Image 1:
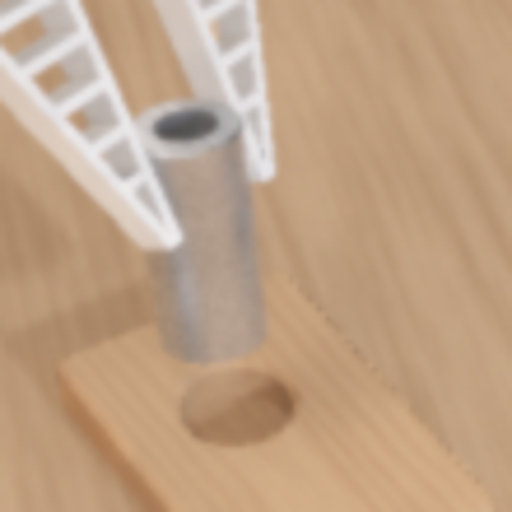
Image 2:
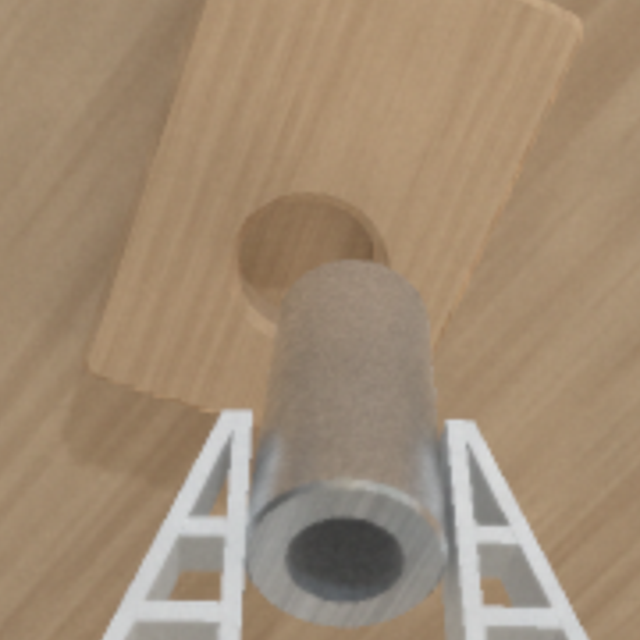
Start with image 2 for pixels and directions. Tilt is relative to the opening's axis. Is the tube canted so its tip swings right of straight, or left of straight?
Right

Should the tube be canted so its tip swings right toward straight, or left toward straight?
Left

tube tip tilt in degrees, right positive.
5.7

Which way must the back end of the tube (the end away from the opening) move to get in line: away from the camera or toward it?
Toward it

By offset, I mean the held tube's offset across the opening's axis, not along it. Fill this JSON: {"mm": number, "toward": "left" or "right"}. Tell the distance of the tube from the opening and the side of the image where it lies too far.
{"mm": 6.6, "toward": "right"}

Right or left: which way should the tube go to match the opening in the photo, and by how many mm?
Left, 6.6 mm
